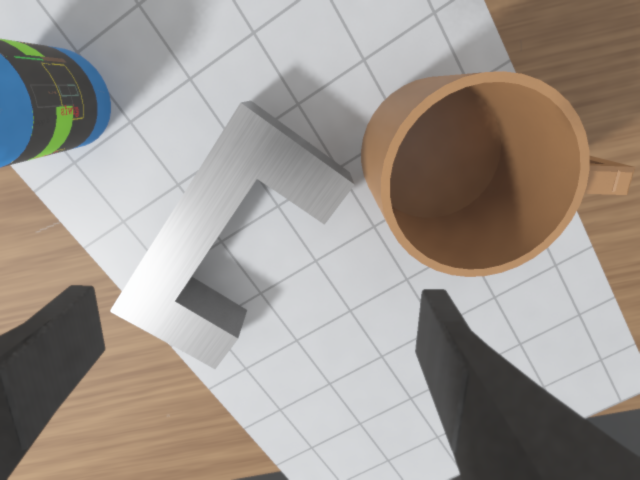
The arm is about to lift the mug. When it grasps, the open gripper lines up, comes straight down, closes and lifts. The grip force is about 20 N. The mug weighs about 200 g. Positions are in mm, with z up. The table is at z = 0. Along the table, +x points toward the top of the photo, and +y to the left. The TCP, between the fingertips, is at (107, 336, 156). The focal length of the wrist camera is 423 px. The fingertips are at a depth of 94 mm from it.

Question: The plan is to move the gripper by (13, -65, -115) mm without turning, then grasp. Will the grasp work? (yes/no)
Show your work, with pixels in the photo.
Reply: Open fingertips: (353, 165) and (502, 168)
Their height above the table: 42 mm
Way in: clear.
The fingers overlap it by 36 mm from their tips.
Width at the pads: 4 mm
Once gripped, the pads press on it head-on.
Weight: about 200 g
Center of mass: (461, 163), 44 mm horizontally from the middle of where it's gripped
The pads can hold that.
Answer: yes

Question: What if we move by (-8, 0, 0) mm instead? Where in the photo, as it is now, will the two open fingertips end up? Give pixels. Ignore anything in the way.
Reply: (106, 349) and (413, 352)

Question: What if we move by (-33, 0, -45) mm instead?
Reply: (180, 334) and (381, 335)
